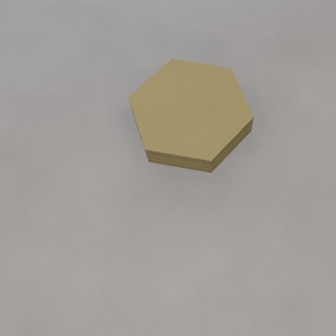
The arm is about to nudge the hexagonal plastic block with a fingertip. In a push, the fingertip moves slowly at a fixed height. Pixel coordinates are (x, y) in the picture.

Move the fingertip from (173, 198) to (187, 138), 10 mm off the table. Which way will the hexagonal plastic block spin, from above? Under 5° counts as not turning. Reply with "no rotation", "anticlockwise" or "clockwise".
no rotation
